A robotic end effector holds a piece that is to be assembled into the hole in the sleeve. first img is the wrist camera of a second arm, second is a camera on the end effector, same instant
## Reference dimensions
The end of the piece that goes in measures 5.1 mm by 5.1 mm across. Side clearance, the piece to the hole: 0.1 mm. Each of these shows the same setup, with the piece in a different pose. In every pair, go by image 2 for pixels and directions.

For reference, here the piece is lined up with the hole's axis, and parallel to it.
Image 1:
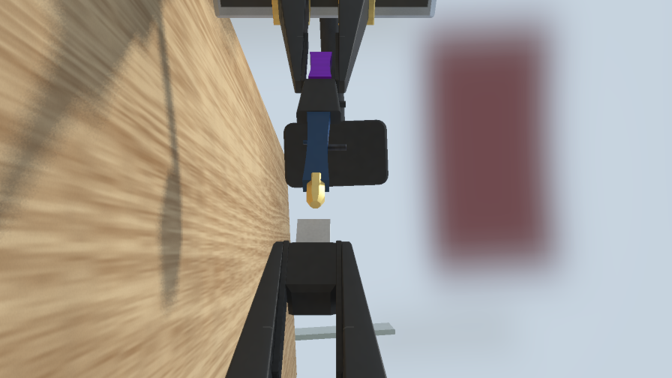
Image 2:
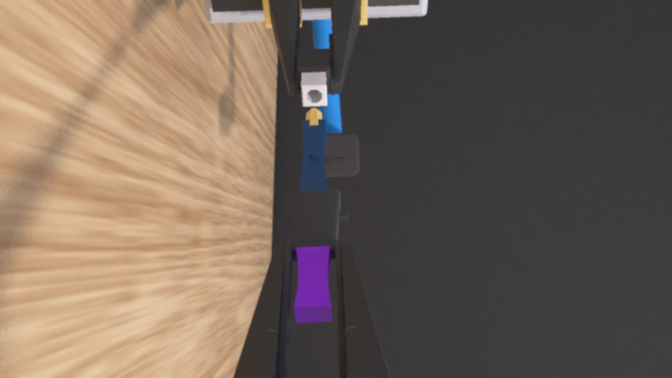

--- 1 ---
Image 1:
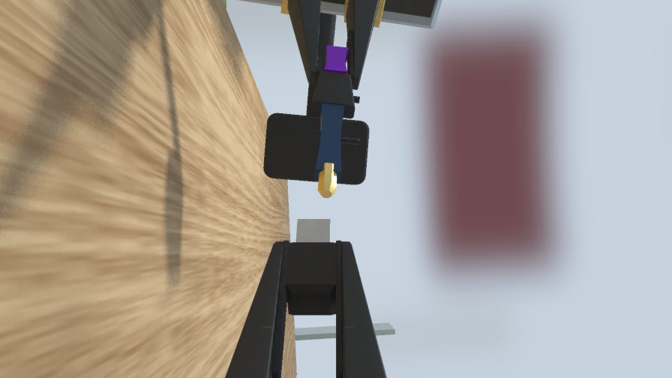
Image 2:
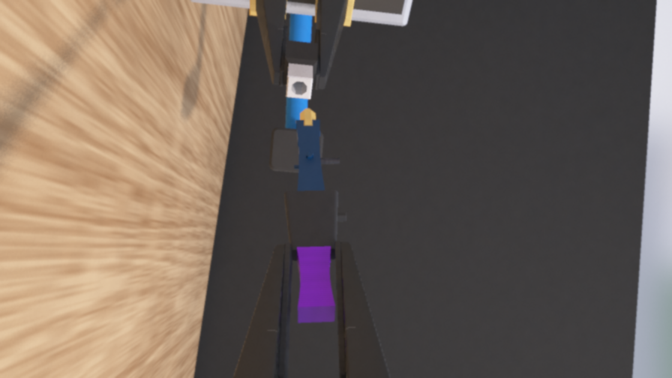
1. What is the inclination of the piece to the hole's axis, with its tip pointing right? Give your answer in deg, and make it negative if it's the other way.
-2
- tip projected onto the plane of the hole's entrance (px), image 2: (307,91)
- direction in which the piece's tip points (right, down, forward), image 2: [-0.06, -0.67, 0.74]

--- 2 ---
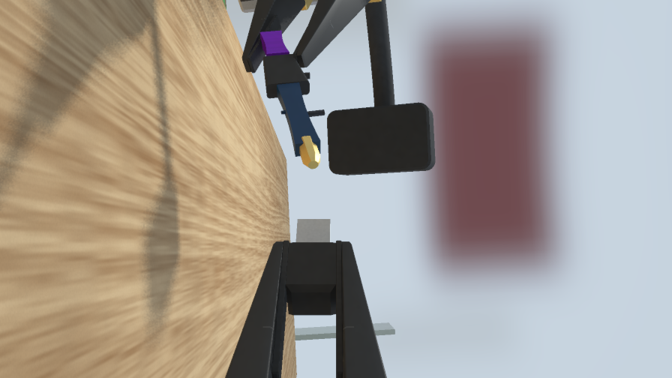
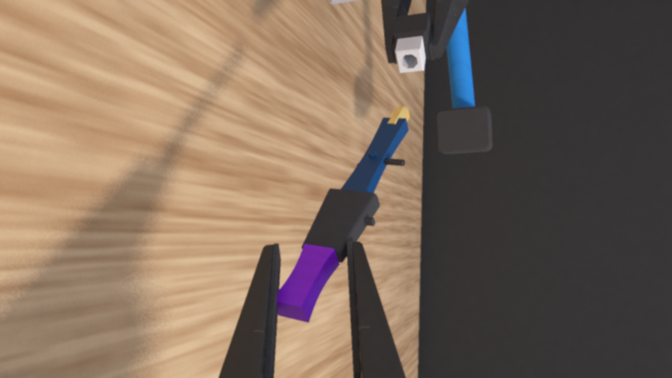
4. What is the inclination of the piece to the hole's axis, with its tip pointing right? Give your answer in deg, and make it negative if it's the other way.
13
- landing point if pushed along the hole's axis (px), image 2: (409,75)
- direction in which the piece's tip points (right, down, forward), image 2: [0.40, -0.67, 0.63]

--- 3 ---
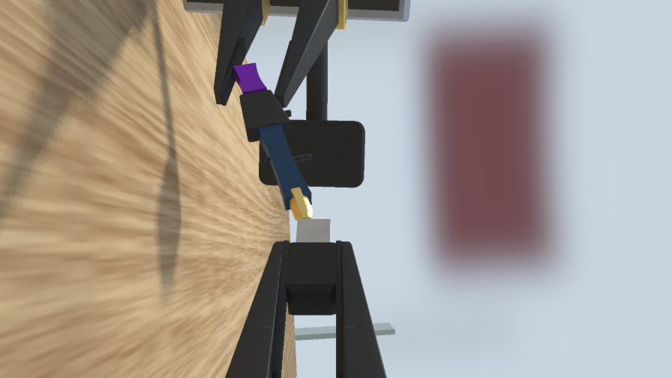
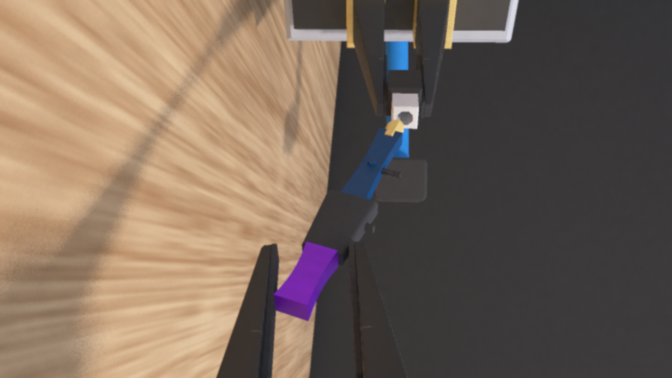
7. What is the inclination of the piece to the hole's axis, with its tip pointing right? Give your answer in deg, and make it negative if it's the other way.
18
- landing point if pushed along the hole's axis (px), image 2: (398,118)
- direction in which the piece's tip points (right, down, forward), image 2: [0.38, -0.60, 0.70]

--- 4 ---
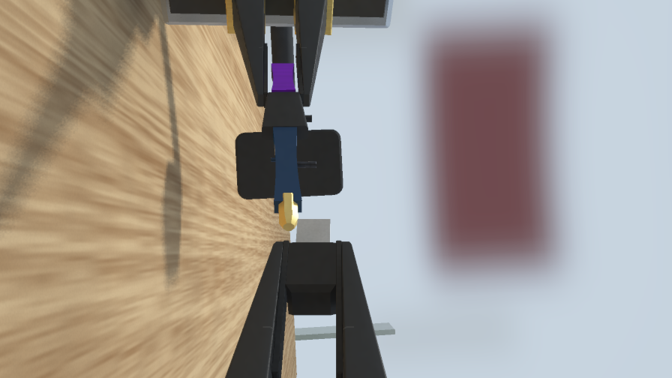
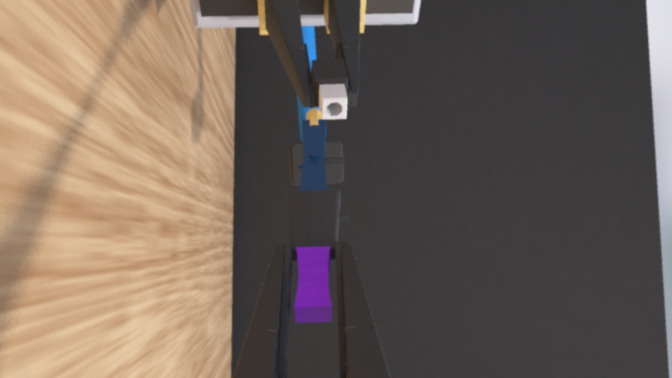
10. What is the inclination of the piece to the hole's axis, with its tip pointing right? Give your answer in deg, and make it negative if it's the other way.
5
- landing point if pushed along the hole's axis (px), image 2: (314,111)
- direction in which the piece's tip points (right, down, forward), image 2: [-0.03, -0.67, 0.74]

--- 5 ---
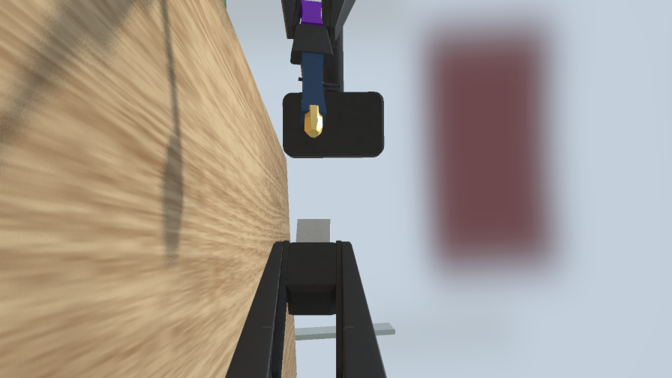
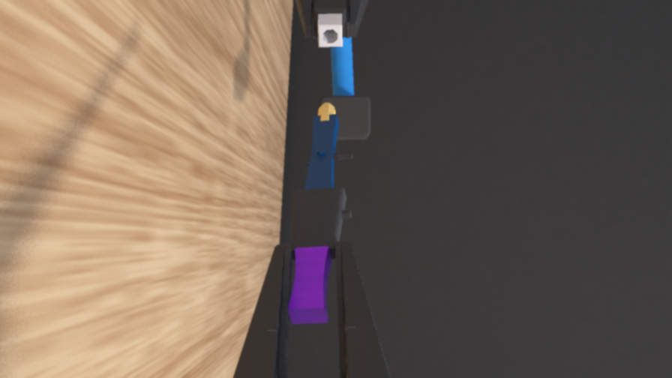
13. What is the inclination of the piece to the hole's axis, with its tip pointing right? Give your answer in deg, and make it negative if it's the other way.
2
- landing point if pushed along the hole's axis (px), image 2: (328,60)
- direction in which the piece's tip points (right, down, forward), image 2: [0.04, -0.70, 0.71]
